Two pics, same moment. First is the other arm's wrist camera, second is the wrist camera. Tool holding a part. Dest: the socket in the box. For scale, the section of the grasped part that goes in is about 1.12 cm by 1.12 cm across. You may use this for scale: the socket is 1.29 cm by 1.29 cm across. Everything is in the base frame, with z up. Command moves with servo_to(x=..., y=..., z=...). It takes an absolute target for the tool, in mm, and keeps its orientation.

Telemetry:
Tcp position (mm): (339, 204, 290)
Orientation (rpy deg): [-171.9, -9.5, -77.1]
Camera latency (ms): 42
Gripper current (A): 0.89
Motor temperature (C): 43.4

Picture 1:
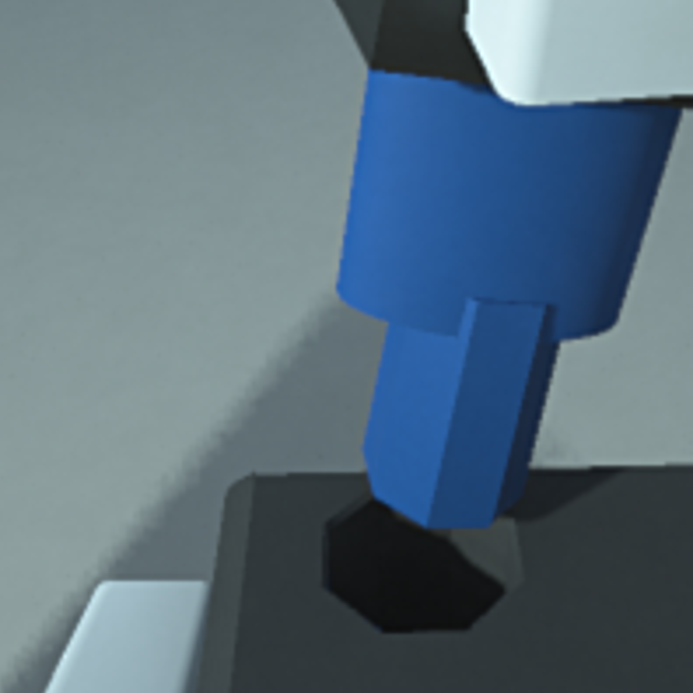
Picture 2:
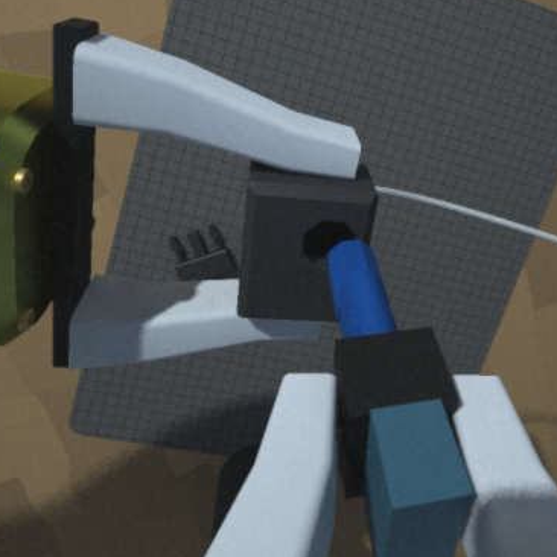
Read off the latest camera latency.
42 ms
